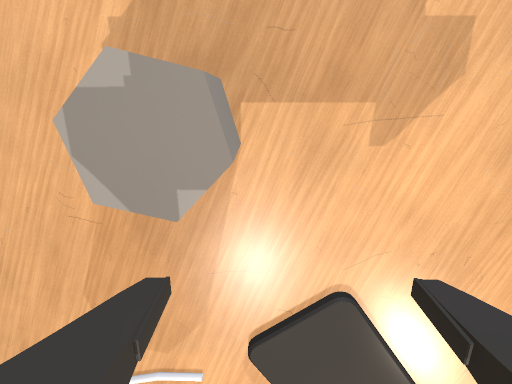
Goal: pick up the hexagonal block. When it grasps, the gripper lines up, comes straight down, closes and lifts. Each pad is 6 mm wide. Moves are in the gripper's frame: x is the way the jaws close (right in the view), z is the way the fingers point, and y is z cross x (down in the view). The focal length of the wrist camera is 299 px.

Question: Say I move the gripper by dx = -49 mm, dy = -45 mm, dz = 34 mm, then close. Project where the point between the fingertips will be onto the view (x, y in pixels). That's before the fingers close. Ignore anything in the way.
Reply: (160, 130)

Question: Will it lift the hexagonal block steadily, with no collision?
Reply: Yes
